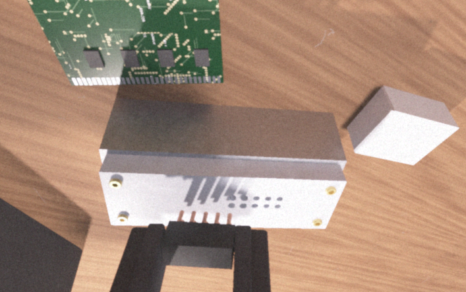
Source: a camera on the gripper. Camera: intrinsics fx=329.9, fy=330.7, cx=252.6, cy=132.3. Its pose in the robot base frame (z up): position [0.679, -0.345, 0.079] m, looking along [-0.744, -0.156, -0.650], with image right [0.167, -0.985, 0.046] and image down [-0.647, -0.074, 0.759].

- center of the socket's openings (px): x=255, y=202
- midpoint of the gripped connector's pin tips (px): x=206, y=218
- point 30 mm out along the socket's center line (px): x=261, y=268
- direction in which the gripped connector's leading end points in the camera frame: [0.03, -0.45, 0.89]
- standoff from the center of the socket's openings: 4 mm
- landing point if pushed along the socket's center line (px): x=206, y=210
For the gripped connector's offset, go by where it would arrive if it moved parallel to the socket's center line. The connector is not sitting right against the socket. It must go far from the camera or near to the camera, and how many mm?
Near to the camera, by 4 mm.
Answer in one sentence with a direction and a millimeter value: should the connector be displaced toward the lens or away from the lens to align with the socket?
It should be displaced 4 mm toward the lens.
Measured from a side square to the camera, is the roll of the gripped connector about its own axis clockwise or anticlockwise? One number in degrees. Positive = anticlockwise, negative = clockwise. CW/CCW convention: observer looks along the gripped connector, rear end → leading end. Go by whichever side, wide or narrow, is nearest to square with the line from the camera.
11
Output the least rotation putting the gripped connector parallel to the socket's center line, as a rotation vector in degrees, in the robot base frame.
[8, -12, -1]
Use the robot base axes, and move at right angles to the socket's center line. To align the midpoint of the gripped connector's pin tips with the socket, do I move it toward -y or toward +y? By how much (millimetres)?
-y, 21 mm
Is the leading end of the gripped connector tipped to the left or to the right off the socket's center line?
right
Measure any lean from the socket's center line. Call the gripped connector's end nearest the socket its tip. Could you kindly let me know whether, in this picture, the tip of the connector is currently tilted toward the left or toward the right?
The tip is tilted toward the right.
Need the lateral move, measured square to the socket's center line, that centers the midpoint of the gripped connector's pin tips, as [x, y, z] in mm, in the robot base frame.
[6.9, -20.7, -1.1]
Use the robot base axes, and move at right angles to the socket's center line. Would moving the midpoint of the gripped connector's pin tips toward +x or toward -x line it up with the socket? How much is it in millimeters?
+x, 7 mm
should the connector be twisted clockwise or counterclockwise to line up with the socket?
clockwise
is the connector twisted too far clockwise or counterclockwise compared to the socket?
counterclockwise
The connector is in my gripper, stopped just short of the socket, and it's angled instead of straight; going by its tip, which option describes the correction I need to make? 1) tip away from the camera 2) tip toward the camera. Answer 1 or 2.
2
